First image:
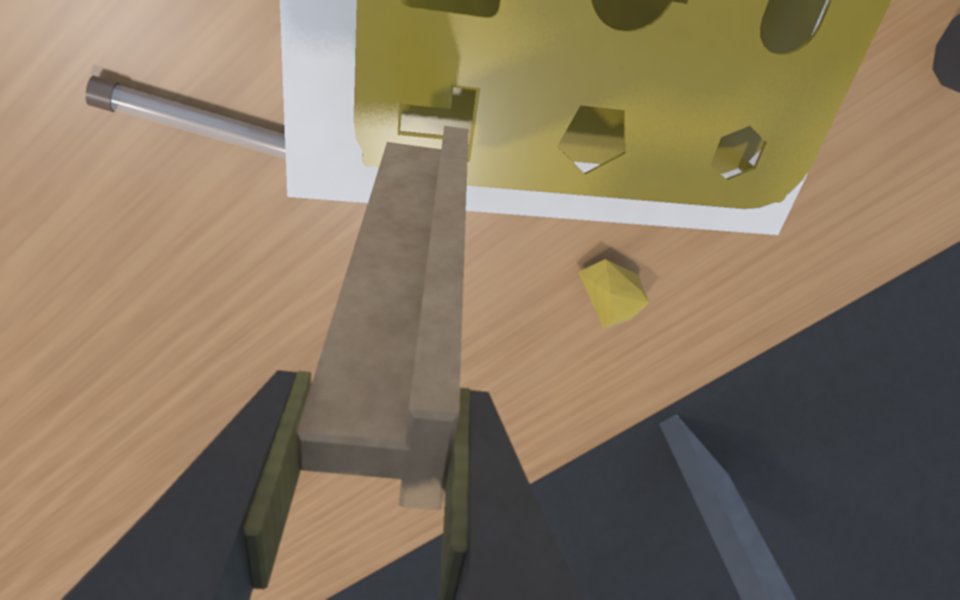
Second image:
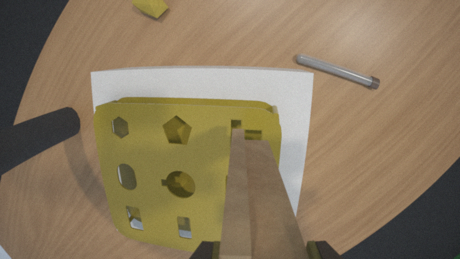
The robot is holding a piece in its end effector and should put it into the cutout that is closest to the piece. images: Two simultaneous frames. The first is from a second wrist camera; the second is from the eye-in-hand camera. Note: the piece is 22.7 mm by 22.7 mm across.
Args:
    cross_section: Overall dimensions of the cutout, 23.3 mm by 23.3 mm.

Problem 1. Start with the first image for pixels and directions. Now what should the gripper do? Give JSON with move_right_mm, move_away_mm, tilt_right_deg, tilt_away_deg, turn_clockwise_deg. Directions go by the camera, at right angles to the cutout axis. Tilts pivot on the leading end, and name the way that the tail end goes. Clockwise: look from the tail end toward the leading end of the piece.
{"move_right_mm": 5.1, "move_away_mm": -1.0, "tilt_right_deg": 6, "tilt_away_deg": 0, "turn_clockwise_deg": 0}
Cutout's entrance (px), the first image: (437, 122)
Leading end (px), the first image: (425, 159)
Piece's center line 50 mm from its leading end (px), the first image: (409, 250)
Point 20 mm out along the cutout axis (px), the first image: (440, 145)
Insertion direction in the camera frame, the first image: [-0.11, -0.58, 0.81]
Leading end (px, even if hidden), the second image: (249, 146)
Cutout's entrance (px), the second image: (245, 135)
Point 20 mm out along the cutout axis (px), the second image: (243, 144)
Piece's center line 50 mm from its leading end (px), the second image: (254, 181)
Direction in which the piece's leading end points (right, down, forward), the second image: [0.04, -0.26, 0.97]
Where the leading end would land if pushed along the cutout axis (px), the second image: (252, 133)
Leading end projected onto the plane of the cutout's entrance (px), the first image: (421, 127)
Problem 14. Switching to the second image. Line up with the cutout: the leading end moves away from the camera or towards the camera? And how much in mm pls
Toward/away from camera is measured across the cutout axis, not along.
Away, 2.9 mm
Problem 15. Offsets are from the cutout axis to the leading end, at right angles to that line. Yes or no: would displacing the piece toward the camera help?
No
